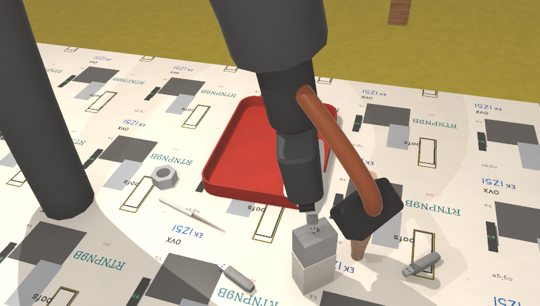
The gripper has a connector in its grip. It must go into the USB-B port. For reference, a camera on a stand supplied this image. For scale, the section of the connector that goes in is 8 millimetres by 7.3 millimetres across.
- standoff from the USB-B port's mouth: 0.7 mm

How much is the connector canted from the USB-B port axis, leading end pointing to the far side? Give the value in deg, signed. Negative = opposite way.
-7

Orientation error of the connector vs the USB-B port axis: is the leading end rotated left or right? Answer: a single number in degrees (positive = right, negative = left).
+4
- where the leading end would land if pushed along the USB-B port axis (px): [312, 230]
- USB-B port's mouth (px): [314, 229]
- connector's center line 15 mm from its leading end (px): [312, 219]
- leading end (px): [312, 230]
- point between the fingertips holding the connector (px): [312, 205]
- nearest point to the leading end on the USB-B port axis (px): [314, 229]
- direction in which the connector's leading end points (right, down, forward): [0.08, 0.83, 0.55]

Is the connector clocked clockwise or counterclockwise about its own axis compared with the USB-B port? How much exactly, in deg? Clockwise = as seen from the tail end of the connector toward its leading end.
Hard to tell from this view: probably between 57 deg clockwise and 18 deg clockwise. I'd look again from closer, or from another side.
